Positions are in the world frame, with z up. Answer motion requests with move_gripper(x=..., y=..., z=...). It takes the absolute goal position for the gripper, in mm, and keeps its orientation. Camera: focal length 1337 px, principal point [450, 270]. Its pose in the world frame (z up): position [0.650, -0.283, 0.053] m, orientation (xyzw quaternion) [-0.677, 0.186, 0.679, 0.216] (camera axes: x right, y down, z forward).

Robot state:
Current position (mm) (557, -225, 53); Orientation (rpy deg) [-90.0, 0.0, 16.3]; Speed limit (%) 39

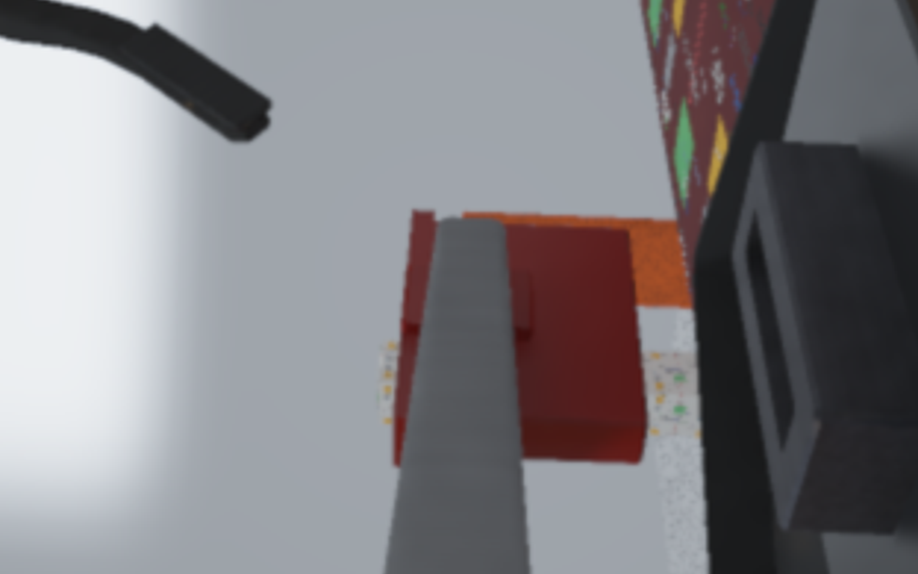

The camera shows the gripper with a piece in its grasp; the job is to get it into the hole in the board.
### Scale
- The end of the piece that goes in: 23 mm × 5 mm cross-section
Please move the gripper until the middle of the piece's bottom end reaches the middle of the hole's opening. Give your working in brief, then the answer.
Now at (557, -225, 53)
Move by (-1, 2, -11)
x: 557 - 1 = 556
y: -225 + 2 = -223
z: 53 - 11 = 42
=> move_gripper(x=556, y=-223, z=42)

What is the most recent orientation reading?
[-90.0, 0.0, 16.3]

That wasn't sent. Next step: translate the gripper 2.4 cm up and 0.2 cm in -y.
move_gripper(x=557, y=-227, z=77)
